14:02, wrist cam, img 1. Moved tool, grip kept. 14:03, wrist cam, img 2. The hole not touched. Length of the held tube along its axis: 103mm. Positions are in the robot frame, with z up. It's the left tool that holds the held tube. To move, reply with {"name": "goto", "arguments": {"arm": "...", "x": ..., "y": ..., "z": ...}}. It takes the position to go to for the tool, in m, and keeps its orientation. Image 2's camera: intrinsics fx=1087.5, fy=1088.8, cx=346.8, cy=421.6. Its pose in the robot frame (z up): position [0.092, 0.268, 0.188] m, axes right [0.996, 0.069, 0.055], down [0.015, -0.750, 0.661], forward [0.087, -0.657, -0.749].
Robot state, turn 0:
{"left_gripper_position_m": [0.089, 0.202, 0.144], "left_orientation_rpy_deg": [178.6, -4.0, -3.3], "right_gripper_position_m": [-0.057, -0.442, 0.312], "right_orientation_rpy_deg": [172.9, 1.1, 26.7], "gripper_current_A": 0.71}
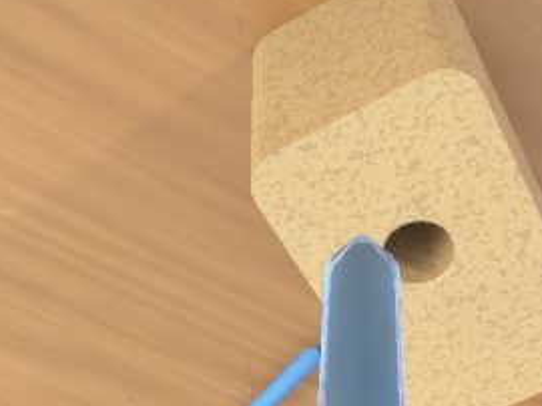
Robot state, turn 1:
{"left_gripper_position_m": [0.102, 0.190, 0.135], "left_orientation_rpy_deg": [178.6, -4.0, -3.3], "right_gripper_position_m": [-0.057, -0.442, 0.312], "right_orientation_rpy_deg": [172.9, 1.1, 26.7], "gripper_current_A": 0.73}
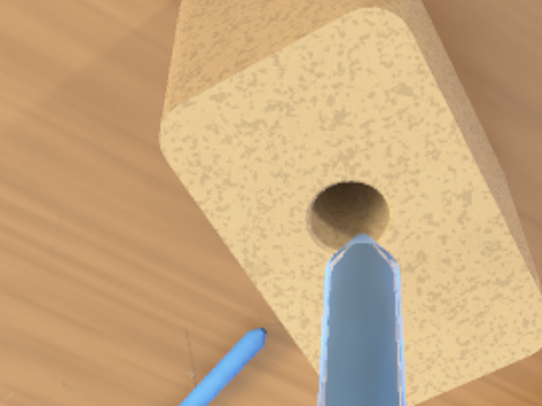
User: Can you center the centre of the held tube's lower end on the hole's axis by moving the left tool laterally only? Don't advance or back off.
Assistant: {"name": "goto", "arguments": {"arm": "left", "x": 0.101, "y": 0.187, "z": 0.135}}
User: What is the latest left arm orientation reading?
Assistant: [178.6, -4.0, -3.3]
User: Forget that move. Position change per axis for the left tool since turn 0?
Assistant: [0.013, -0.012, -0.009]
